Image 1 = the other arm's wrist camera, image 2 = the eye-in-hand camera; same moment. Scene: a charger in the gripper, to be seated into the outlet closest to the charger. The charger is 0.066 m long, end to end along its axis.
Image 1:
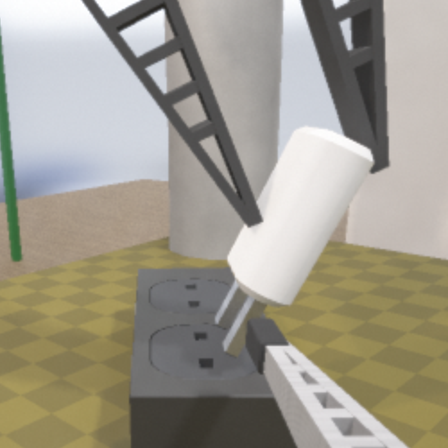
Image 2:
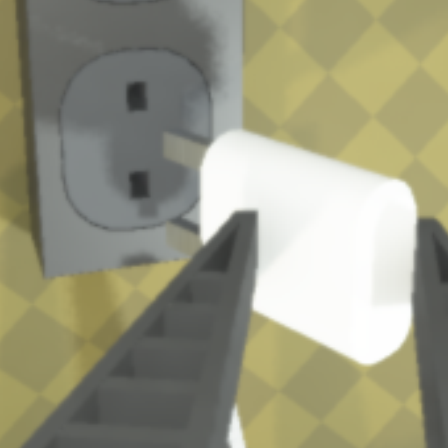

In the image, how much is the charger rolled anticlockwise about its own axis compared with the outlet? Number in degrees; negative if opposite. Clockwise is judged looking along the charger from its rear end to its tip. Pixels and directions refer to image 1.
0.0
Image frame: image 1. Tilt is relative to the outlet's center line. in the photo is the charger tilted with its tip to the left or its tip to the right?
left
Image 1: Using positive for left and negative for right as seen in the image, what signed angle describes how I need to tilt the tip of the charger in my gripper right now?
-25.6°
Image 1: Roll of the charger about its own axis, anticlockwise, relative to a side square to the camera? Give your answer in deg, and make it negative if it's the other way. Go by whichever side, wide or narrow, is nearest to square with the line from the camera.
16.5
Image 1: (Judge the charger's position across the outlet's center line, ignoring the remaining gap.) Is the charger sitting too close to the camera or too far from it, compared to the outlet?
Too close
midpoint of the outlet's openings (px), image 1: (203, 348)
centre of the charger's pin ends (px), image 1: (224, 337)
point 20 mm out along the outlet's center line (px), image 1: (205, 291)
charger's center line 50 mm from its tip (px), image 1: (306, 190)
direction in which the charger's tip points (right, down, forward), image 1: [-0.41, 0.85, 0.34]
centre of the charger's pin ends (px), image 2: (170, 186)
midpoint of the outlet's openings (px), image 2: (138, 141)
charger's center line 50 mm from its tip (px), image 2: (331, 252)
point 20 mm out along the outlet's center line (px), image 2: (157, 171)
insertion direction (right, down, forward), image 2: [-0.32, -0.30, 0.90]
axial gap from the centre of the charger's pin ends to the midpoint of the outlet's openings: 7.8 mm
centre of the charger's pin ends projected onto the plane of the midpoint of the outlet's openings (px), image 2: (162, 174)
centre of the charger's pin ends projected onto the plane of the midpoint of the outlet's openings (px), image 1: (223, 360)
